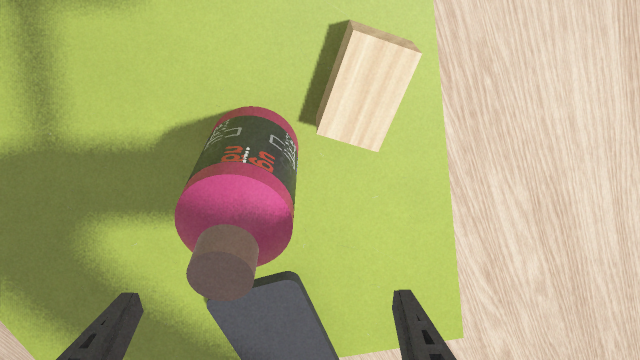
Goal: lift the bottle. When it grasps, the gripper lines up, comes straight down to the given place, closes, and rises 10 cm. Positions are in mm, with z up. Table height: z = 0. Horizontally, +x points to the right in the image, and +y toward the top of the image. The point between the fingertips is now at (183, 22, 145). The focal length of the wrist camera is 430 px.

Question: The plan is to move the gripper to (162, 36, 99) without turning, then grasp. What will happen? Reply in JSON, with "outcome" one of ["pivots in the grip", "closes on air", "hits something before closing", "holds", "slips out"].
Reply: {"outcome": "closes on air"}

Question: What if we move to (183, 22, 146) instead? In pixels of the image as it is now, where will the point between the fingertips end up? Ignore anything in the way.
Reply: (267, 301)

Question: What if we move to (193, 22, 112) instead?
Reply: (299, 241)

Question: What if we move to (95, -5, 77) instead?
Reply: (112, 239)

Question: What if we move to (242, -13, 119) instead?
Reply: (410, 311)
